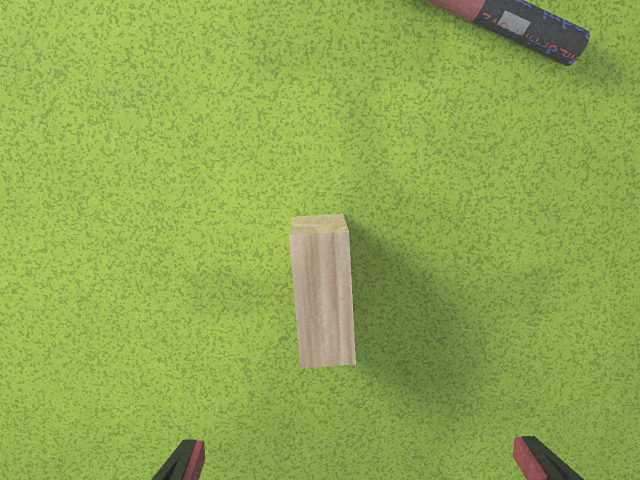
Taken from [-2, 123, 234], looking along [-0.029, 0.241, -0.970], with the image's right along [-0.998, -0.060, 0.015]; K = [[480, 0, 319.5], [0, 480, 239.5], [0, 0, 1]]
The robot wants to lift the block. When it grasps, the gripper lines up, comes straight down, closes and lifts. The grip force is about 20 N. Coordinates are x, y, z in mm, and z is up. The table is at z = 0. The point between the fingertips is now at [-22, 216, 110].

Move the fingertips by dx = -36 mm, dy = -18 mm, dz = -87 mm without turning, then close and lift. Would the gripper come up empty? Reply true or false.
true
